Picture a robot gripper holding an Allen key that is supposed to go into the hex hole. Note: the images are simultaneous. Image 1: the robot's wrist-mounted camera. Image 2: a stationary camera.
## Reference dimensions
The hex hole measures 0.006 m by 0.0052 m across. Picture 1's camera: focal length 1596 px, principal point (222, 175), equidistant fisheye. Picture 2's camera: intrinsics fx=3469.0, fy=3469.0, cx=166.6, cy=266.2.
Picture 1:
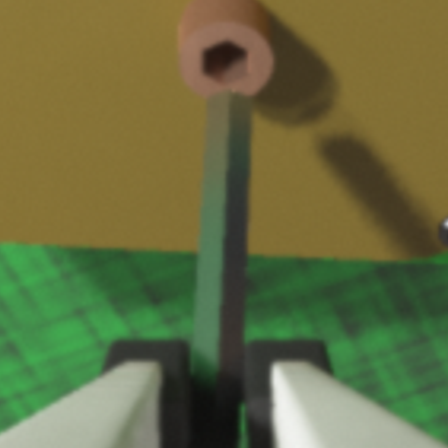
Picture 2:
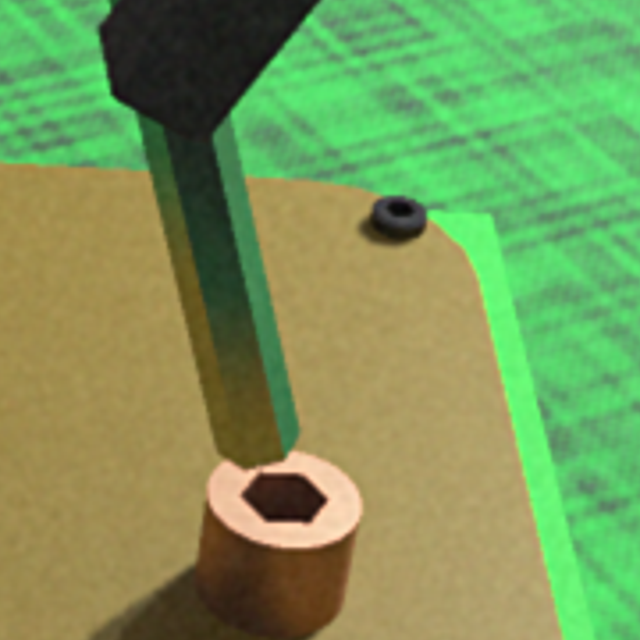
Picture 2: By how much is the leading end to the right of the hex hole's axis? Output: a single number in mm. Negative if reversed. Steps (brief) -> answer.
Leading end at (259, 447), hex hole at (284, 497)
Gap along the axis ≈ 4.5 mm
Pushed straight in, it lands at (251, 502)
Its miss has a component of 32.3 px left
Scale that way ≈ 15.35 px/mm
Offset = 32.3 / 15.35 = 2.1 mm
So: -2.1
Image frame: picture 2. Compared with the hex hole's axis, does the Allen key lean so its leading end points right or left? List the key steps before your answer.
Leading end at (259, 447)
20 mm back along its center line: (201, 193)
If it were straight, that would be at (300, 190)
The difference has a component of 97.5 px left
At about 16.37 px/mm, that's 97.5 / 16.37 = 6.0 mm
Its rear end leans asin(6.0 / 20) = 17° that way, so its leading end points right
So: Right
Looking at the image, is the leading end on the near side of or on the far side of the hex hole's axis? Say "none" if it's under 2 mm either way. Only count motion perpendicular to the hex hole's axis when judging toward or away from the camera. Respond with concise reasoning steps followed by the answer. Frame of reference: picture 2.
Picture 2: leading end at (259, 447), hex hole at (284, 497)
Picture 1: leading end at (230, 103), hex hole at (225, 62)
Let g be the gap along the axis, d the offset away from picture 2's camera, and s the offset to the right in picture 2
s ≈ -2.1 mm
In picture 2 it looks 2.9 mm out along the axis: 0.79 g + 0.62 d = 2.9
In picture 1 it looks 0.5 mm across the axis (right is positive): -0.97 d + 0.25 s = 0.5
Solving: g = 4.5 mm, d = -1.1 mm
So: none
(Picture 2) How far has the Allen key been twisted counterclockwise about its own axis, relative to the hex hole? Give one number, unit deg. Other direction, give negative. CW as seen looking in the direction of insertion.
3
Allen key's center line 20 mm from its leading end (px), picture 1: (223, 258)
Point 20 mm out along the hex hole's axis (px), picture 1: (226, 169)
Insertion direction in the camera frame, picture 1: [0.00, -0.58, 0.81]
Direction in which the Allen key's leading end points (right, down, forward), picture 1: [0.04, -0.80, 0.60]
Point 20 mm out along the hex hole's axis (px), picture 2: (326, 247)
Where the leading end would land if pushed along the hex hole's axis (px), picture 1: (230, 80)
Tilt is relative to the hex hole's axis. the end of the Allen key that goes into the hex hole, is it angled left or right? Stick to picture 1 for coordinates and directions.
right
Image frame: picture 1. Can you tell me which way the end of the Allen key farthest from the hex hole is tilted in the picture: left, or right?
Left
